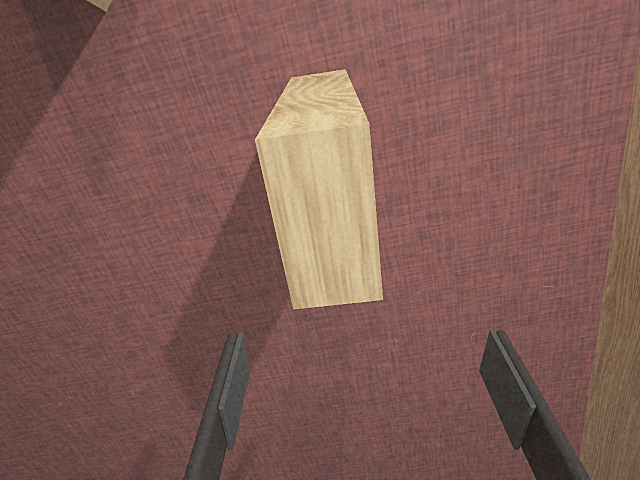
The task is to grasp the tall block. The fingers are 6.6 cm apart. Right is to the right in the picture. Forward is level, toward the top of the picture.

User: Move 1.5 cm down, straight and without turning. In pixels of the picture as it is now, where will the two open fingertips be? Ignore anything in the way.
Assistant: (255, 316) and (466, 314)

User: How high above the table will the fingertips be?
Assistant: 13.4 cm

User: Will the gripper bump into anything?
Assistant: No.
